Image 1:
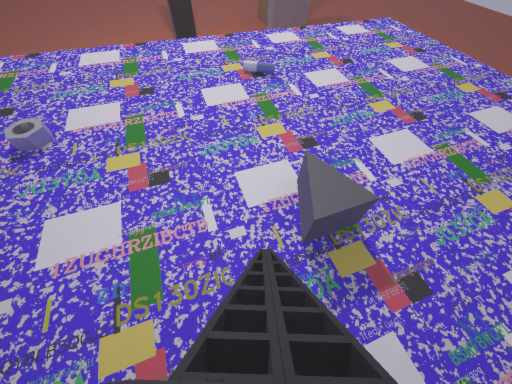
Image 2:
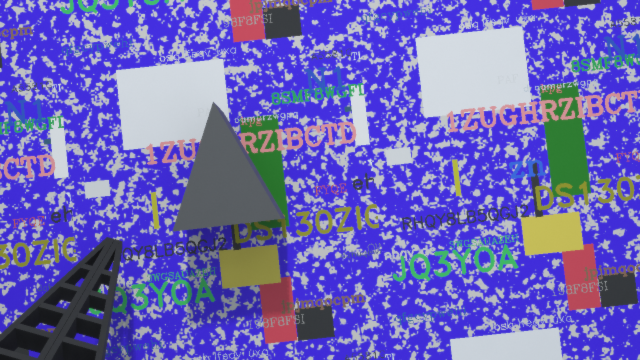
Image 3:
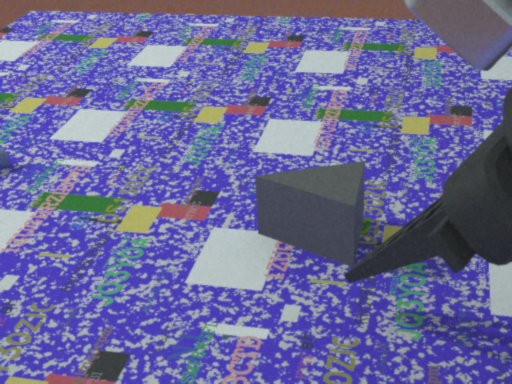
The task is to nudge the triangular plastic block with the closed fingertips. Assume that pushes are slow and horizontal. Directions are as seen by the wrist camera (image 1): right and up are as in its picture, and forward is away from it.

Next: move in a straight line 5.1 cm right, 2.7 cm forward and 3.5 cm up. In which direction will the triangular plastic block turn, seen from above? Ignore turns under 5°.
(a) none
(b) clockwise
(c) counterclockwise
c

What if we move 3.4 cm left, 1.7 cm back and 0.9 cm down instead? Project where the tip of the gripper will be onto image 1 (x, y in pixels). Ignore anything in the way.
(213, 273)

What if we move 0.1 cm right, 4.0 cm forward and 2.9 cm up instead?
(264, 207)
